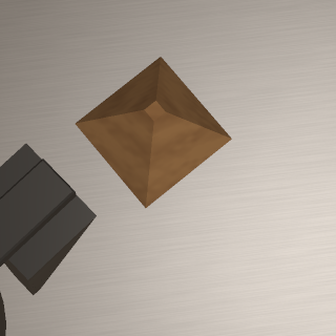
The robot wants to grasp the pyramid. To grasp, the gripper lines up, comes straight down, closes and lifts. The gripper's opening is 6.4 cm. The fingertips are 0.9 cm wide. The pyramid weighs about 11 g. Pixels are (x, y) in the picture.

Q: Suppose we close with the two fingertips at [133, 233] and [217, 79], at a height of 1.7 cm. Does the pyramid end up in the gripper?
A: No
